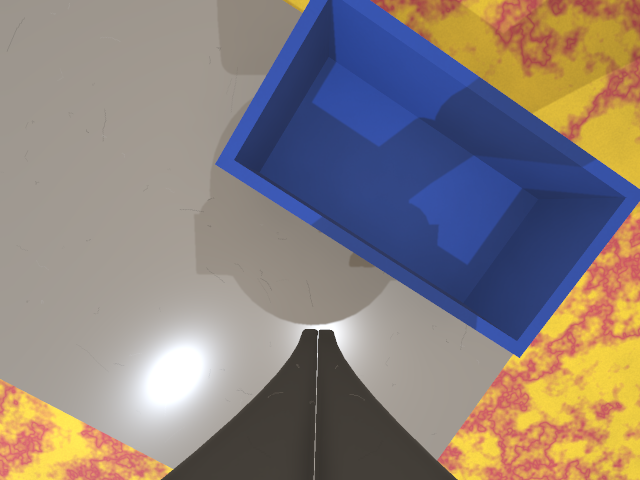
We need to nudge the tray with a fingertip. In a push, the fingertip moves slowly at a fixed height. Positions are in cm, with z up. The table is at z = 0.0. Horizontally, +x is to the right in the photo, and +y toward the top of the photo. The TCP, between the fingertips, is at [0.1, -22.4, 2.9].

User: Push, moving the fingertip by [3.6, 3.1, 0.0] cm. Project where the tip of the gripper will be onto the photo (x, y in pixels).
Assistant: [427, 242]

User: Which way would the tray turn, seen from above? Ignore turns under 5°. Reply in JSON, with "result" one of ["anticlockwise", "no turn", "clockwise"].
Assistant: {"result": "anticlockwise"}

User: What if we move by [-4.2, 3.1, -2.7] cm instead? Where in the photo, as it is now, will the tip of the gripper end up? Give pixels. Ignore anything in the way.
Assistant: [217, 235]
